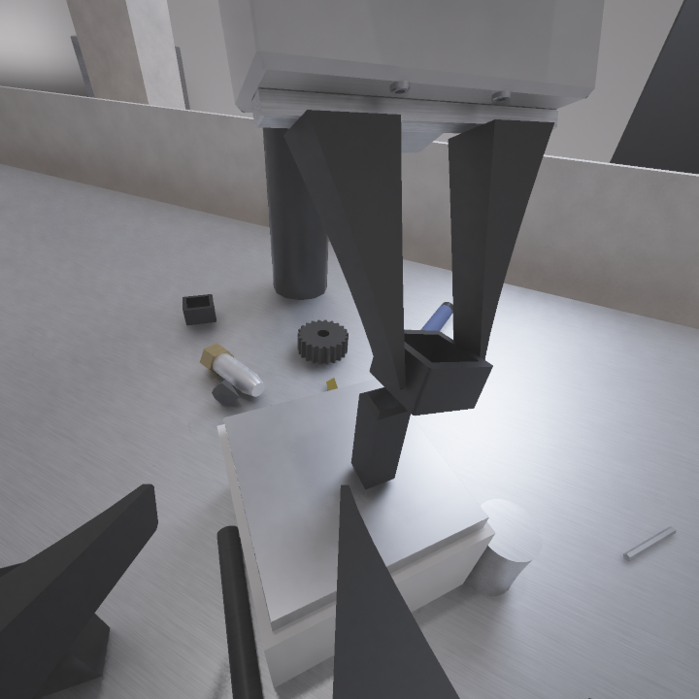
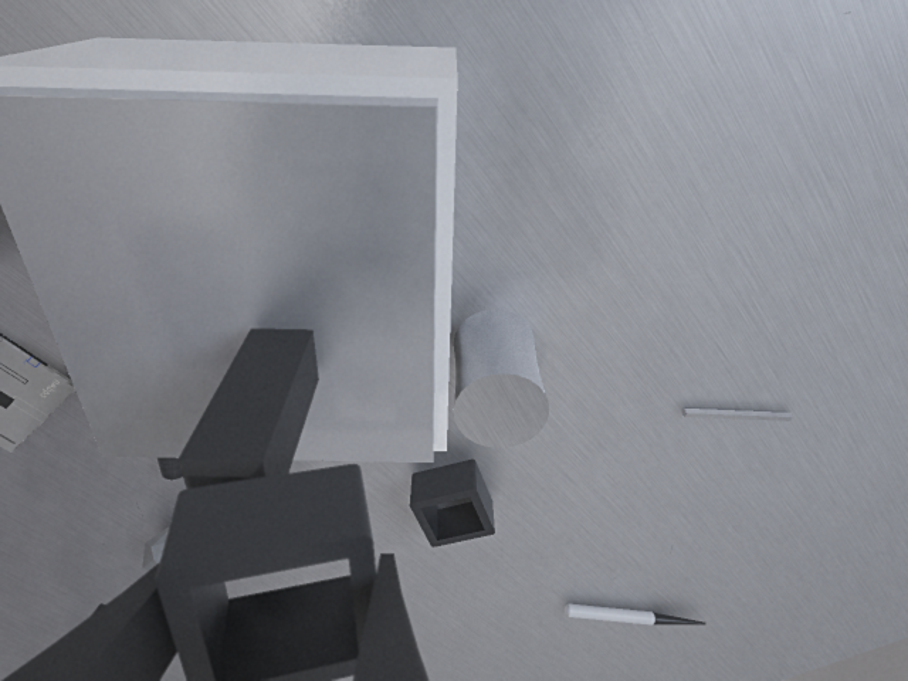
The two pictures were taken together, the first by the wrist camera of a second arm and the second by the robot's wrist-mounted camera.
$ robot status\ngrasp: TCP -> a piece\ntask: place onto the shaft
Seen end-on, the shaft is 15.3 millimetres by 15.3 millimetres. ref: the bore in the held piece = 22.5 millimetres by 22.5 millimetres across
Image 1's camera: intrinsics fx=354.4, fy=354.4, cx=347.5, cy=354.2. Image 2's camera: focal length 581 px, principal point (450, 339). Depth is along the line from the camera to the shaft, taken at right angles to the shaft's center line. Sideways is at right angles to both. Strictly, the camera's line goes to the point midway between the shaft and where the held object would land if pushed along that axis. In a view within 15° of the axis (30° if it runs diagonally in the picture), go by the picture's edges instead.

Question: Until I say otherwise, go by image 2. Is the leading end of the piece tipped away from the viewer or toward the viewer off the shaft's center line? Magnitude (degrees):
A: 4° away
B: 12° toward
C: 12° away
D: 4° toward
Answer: C
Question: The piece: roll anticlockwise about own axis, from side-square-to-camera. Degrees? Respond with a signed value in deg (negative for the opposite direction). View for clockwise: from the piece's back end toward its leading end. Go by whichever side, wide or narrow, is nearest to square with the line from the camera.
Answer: +8
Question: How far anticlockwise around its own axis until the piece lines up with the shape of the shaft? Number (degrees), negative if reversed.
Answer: -1
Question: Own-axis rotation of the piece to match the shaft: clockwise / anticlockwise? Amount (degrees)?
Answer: clockwise, 1°
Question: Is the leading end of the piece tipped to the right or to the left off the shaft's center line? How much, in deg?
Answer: left, 10°
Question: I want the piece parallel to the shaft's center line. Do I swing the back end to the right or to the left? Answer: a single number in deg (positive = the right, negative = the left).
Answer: -10
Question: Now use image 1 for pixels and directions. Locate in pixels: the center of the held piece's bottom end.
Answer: (420, 389)
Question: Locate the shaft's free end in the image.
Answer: (385, 398)
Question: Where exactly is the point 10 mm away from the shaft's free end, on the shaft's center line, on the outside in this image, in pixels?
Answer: (389, 378)
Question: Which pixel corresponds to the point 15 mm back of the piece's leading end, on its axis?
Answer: (432, 354)
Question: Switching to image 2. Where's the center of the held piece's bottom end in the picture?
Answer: (283, 542)
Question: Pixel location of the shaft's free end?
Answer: (224, 498)
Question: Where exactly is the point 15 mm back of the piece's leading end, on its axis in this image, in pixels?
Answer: (281, 609)
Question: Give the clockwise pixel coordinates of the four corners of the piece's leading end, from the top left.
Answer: (175, 489), (360, 461), (372, 585), (210, 617)
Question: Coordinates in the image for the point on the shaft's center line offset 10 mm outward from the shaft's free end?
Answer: (204, 543)
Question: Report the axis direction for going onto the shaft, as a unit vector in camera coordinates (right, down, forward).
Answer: [0.00, -0.54, 0.84]
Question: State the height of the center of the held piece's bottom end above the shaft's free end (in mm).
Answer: 5 mm
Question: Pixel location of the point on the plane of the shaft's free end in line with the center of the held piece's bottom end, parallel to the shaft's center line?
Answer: (289, 518)
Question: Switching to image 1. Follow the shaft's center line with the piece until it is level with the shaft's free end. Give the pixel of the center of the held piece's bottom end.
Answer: (417, 399)
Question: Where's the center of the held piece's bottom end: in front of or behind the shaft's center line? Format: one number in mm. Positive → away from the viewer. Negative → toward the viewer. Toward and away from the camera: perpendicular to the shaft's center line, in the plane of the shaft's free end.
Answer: +3
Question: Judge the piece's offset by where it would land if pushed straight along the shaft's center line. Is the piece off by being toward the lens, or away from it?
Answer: Away from the lens, 3 mm.
